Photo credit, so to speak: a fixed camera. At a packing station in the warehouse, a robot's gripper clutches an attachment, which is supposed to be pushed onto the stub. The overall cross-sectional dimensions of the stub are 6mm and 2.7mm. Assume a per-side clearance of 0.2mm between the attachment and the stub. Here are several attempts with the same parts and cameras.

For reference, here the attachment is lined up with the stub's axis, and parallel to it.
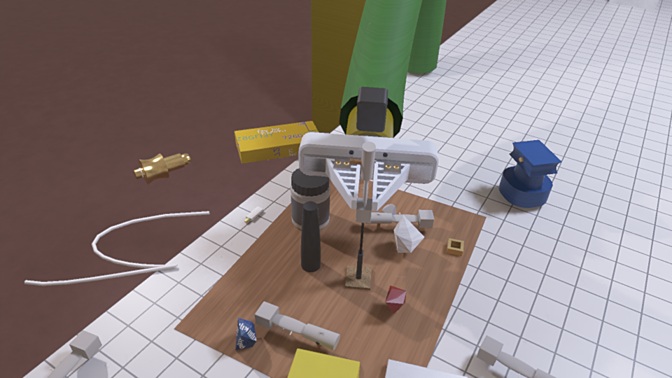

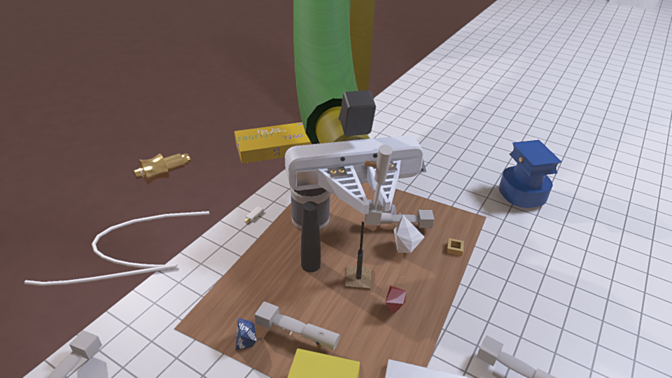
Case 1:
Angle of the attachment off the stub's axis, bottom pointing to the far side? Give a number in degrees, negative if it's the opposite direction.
0
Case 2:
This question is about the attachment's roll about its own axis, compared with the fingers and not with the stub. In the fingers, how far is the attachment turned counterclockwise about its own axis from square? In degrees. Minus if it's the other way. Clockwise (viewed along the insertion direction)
-17
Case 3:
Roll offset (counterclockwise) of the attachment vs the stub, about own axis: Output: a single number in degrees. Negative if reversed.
1
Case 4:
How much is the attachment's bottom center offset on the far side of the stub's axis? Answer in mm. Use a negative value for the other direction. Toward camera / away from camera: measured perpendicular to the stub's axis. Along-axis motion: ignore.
-0.2
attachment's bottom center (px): (372, 219)
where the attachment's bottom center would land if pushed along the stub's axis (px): (371, 224)
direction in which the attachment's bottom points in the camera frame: [-0.10, 0.78, 0.62]

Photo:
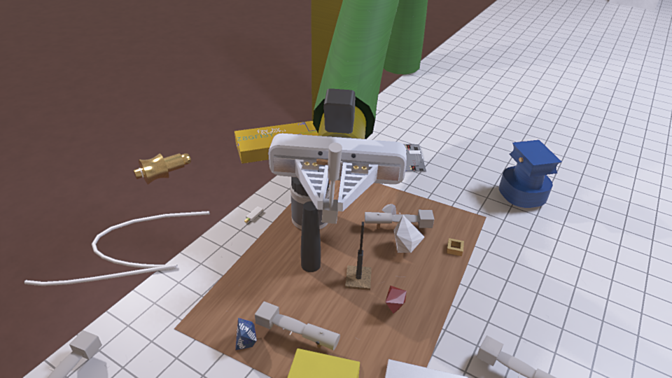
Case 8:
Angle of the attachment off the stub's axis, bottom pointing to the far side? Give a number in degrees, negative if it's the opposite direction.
-1
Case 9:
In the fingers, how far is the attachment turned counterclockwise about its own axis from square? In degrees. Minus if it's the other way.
1
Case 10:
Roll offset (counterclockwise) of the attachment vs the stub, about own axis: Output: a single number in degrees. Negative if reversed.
0
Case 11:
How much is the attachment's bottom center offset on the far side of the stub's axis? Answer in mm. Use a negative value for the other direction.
2.3
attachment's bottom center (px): (329, 217)
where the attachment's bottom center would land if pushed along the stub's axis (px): (329, 220)
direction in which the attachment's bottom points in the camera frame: [-0.07, 0.80, 0.60]

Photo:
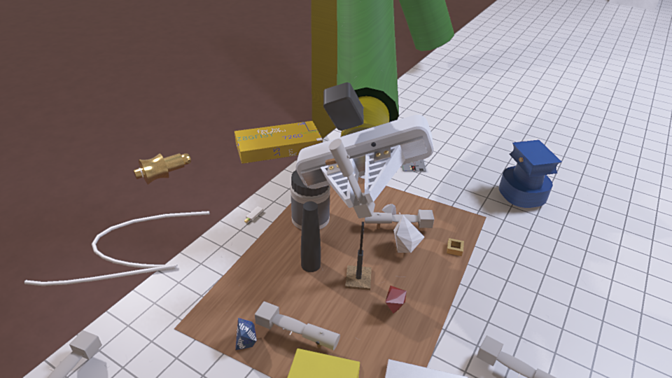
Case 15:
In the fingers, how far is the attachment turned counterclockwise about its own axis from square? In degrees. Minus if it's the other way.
-7
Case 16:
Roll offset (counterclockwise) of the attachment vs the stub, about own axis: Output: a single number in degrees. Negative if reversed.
-7
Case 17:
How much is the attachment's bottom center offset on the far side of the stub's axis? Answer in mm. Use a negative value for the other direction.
0.6
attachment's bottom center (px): (366, 211)
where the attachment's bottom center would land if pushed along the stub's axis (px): (365, 223)
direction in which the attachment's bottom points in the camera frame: [0.37, 0.75, 0.55]

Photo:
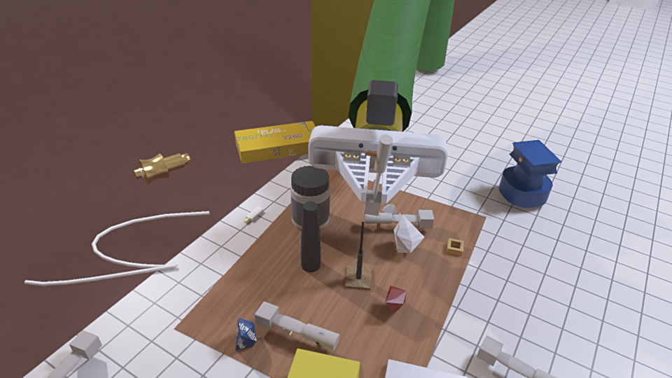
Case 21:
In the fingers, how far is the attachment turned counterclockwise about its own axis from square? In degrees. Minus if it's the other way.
0
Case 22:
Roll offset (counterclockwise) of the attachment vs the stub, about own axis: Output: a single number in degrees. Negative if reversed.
-1
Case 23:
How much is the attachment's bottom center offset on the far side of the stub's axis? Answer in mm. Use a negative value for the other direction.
7.3
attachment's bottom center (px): (371, 209)
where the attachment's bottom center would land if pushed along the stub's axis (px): (370, 219)
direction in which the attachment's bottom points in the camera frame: [-0.12, 0.78, 0.62]

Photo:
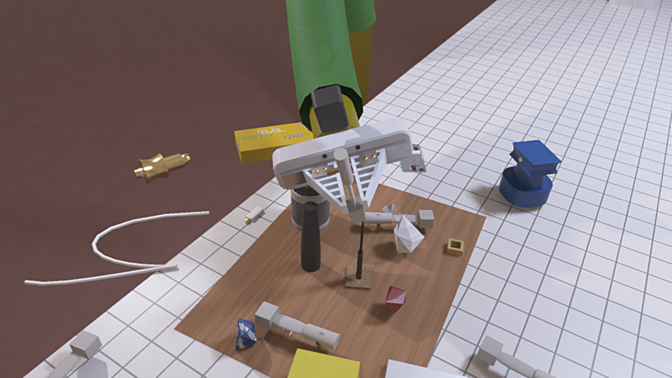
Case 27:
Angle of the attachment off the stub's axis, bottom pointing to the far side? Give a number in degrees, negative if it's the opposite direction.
8
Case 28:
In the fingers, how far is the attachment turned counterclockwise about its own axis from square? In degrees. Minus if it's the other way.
0
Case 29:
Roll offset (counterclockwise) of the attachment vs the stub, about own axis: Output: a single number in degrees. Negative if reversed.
13
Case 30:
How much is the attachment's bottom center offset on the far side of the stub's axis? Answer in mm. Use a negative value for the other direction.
0.9
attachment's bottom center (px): (357, 215)
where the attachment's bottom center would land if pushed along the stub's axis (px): (357, 222)
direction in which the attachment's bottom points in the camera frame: [0.21, 0.69, 0.69]

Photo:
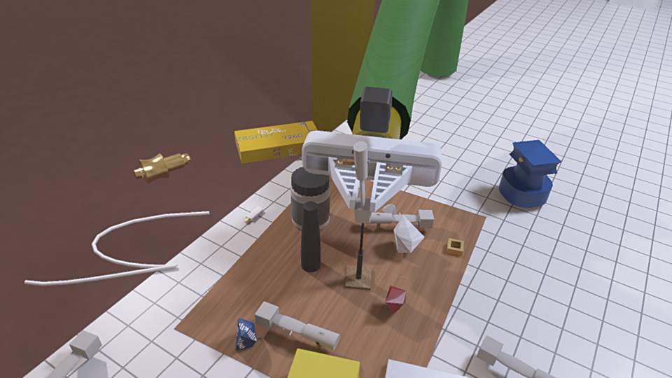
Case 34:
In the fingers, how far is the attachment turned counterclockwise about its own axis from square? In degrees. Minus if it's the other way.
0
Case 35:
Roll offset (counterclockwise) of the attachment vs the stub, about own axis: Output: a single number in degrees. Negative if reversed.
-4
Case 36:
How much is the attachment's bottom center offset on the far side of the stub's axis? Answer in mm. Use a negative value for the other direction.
-1.3
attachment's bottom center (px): (363, 217)
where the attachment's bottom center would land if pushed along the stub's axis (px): (362, 224)
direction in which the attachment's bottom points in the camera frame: [0.06, 0.79, 0.61]

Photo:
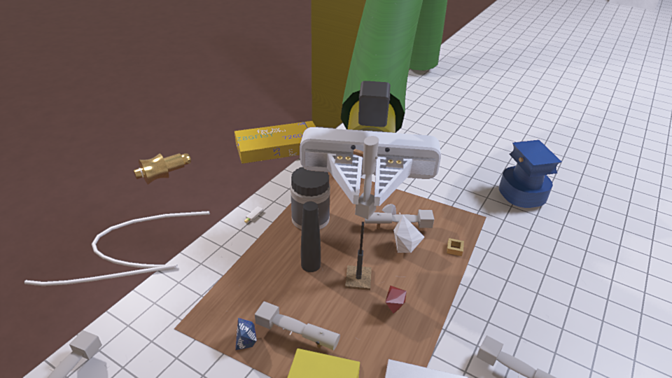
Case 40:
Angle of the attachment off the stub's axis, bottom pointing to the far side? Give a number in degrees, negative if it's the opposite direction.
0
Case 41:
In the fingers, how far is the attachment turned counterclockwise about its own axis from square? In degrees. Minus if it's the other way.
-25
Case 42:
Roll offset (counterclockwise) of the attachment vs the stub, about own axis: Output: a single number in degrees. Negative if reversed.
-25
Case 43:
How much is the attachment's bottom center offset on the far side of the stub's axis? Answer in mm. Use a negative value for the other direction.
0.0
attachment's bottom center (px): (365, 212)
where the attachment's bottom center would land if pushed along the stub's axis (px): (364, 223)
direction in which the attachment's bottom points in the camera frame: [-0.03, 0.79, 0.62]
